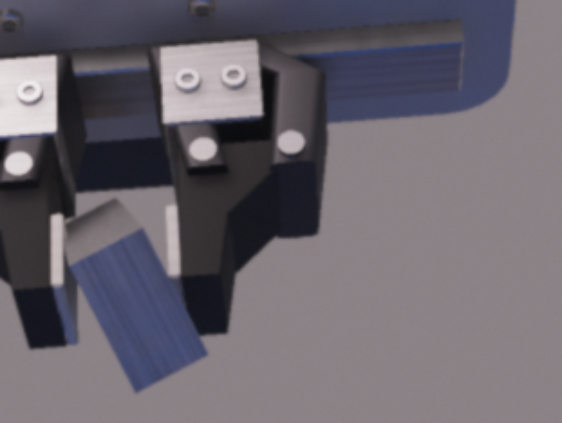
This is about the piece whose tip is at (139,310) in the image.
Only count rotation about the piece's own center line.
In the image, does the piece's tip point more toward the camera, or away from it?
Toward
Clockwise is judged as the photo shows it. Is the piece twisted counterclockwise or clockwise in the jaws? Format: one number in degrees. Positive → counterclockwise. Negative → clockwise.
23
